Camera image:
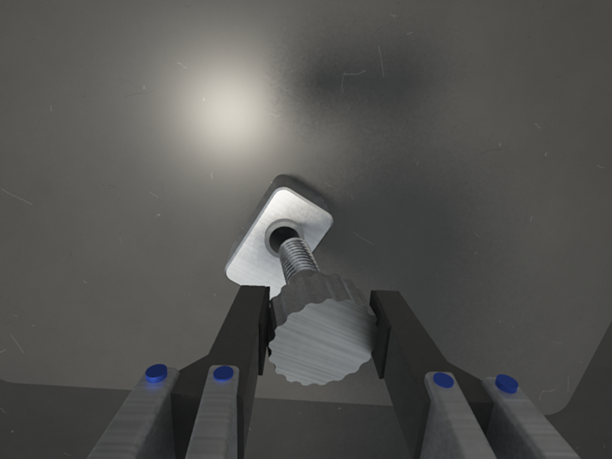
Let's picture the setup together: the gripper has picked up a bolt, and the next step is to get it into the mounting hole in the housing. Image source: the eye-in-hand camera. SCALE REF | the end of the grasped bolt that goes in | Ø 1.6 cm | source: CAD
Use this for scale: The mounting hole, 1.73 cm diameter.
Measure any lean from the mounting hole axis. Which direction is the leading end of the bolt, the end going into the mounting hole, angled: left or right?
left

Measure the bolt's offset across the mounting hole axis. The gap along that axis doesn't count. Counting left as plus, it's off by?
-5 mm

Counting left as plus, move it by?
5 mm

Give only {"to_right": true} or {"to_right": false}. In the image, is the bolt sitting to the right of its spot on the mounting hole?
{"to_right": true}

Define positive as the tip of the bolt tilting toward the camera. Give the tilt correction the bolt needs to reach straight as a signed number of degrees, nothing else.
-7

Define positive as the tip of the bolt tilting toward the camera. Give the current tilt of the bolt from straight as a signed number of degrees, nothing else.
7

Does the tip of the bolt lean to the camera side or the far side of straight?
It leans to the camera side, by 7°.

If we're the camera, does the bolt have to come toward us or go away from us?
away from us

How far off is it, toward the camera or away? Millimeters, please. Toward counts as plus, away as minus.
+3 mm
